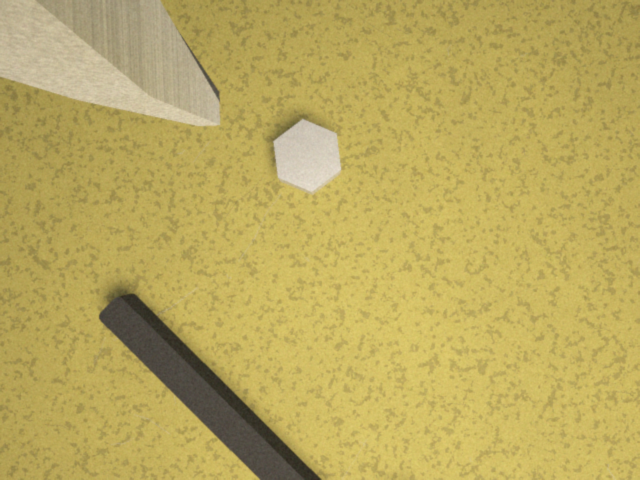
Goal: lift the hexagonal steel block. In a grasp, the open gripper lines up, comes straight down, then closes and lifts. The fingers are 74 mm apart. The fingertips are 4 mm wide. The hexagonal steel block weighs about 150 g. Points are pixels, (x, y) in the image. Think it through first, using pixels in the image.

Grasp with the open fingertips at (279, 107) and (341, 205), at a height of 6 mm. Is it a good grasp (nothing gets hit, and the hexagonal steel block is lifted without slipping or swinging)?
Way in: clear.
The fingers overlap it by 8 mm from their tips.
Width at the pads: 38 mm
Once gripped, the pads press on it about 5° from head-on.
Weight: about 150 g
Center of mass: (307, 158), 2 mm horizontally from the middle of where it's gripped
The pads can hold that.
Answer: Yes
